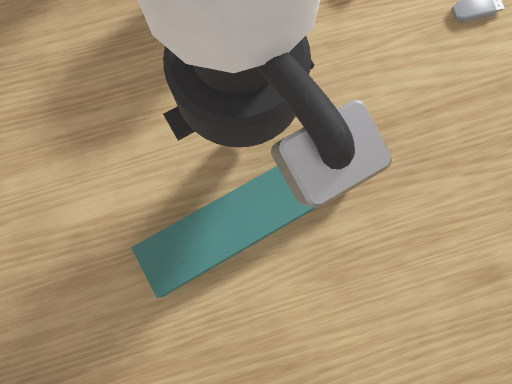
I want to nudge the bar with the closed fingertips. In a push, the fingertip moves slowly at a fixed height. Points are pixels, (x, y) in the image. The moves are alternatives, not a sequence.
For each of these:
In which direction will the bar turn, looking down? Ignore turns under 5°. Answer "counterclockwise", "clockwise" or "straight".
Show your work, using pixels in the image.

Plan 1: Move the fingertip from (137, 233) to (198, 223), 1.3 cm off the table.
Center of mass: (246, 216)
The line of the push goes through the center of mass.
The fingertip meets that side 69° from head-on, so it slides along it, and the force ends up right of the center of mass.
That turns it counterclockwise.
Answer: counterclockwise

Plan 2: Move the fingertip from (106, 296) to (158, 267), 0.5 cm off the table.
Center of mass: (246, 216)
The line of the push goes through the center of mass.
That leaves almost no lever to turn it.
Answer: straight

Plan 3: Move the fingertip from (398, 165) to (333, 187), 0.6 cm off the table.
Center of mass: (246, 216)
The line of the push goes through the center of mass.
That leaves almost no lever to turn it.
Answer: straight

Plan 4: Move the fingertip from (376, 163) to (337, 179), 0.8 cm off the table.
Center of mass: (246, 216)
The line of the push goes through the center of mass.
That leaves almost no lever to turn it.
Answer: straight

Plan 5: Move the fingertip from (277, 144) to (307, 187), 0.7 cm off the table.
Center of mass: (246, 216)
Looking along the push, its line passes 5.4 cm left of the center of mass.
Pushing on the left turns it clockwise.
Answer: clockwise
